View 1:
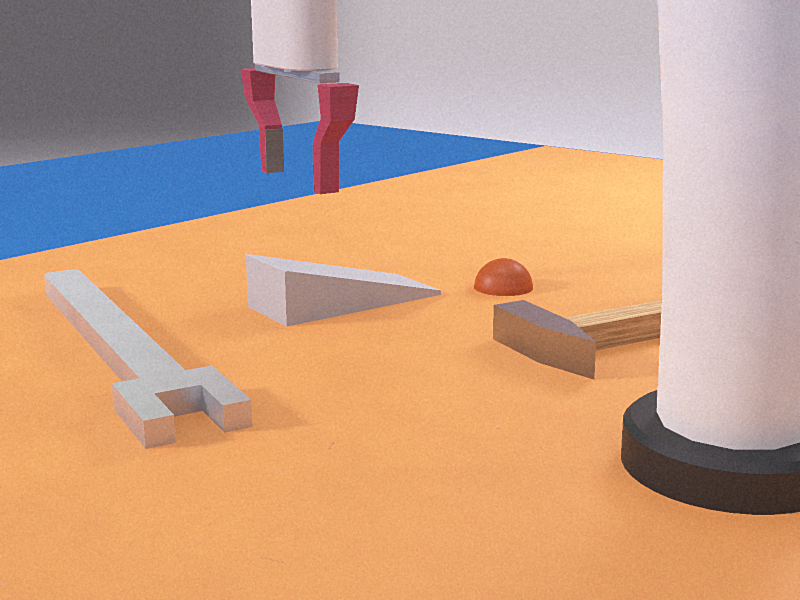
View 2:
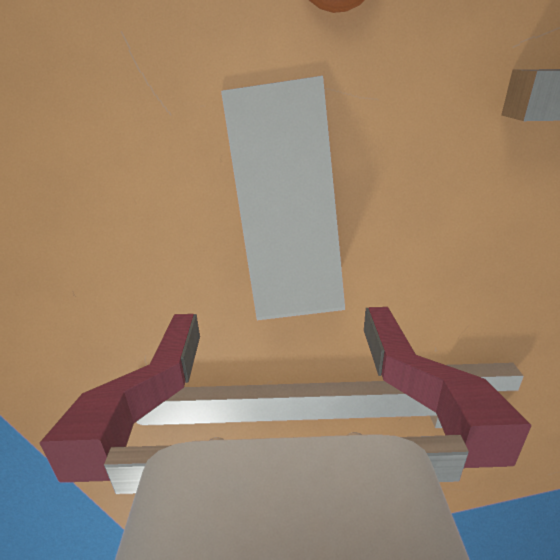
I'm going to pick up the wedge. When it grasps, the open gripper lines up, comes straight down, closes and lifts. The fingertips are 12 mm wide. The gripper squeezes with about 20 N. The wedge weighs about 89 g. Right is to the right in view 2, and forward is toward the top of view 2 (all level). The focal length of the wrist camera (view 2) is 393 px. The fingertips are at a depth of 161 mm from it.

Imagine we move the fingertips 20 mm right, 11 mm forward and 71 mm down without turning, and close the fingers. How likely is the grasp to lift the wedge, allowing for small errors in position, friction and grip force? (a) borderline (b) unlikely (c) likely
b

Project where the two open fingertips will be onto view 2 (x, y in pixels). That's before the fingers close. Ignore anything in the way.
[253, 231] and [375, 227]

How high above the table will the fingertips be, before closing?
6 mm

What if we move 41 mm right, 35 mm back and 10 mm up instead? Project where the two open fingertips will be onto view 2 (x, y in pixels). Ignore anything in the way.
[297, 402] and [454, 396]

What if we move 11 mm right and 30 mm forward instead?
[219, 259] and [402, 252]

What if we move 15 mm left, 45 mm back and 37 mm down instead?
[190, 352] and [314, 348]

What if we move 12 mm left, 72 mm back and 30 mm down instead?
[199, 397] and [319, 393]

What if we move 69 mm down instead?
[218, 252] and [339, 247]

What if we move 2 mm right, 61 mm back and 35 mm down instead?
[223, 375] and [343, 371]

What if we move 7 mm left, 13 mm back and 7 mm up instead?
[181, 361] and [347, 355]

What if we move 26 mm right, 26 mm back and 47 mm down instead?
[264, 312] and [389, 307]
